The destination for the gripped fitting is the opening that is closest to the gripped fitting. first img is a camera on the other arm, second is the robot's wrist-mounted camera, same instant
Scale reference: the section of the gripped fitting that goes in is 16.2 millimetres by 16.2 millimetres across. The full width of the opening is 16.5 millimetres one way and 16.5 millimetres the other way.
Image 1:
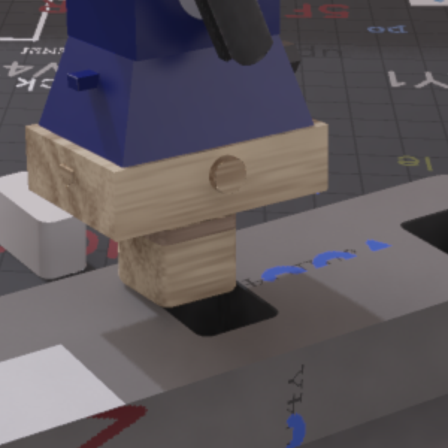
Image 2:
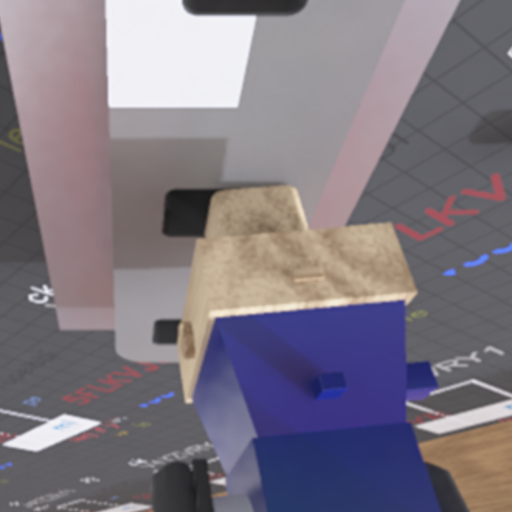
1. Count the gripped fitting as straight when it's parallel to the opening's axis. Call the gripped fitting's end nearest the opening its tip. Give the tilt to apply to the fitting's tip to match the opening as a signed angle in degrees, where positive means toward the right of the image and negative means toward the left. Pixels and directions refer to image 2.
+5°
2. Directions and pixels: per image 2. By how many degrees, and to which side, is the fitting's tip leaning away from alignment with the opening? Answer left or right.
5 degrees, left
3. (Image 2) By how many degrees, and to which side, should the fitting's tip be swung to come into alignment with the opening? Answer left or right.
5 degrees, right
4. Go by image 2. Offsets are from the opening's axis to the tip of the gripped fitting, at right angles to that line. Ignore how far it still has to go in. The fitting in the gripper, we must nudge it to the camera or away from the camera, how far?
Away from the camera, 1.2 mm.
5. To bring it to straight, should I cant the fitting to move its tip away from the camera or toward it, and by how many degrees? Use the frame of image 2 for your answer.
Tip away from the camera, 3°
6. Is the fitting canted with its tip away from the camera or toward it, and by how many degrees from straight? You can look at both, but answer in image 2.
Tip toward the camera, 3°
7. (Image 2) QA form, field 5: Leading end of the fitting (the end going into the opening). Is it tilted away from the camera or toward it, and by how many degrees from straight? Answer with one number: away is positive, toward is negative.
-3°
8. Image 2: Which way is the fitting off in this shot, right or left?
It's off to the right.
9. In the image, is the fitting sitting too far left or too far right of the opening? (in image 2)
Right
